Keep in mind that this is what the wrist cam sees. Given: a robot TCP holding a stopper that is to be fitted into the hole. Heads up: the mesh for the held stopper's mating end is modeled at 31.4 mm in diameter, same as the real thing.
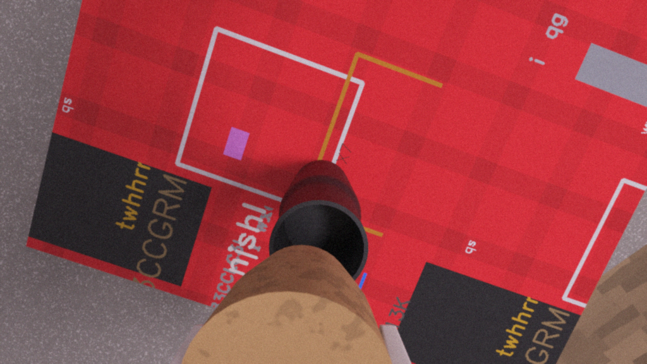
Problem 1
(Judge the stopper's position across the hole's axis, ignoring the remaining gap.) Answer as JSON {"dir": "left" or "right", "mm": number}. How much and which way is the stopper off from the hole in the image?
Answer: {"dir": "left", "mm": 4}
